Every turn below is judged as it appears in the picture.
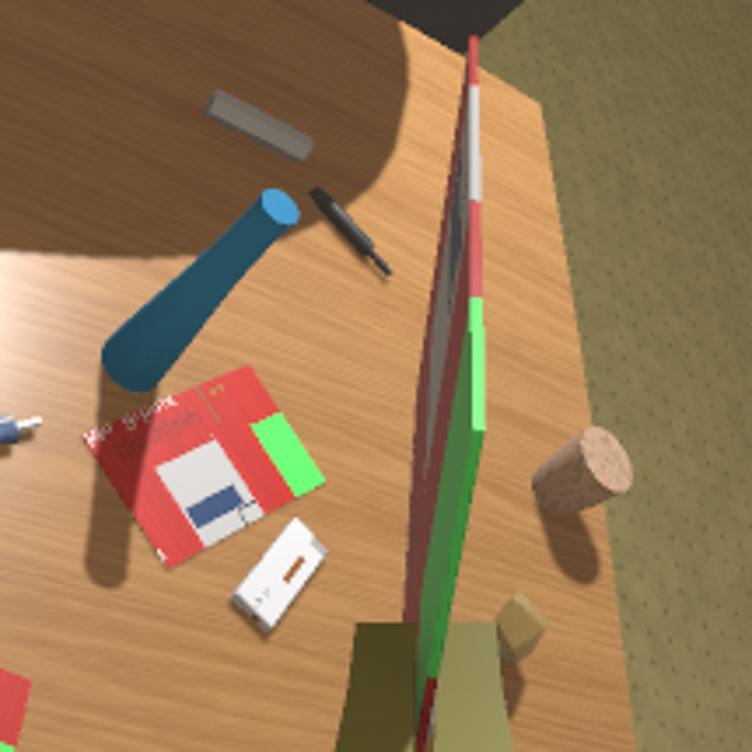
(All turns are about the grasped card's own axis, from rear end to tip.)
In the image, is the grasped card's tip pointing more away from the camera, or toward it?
away
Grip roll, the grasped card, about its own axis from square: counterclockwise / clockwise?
clockwise
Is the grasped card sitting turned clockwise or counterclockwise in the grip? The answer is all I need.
clockwise
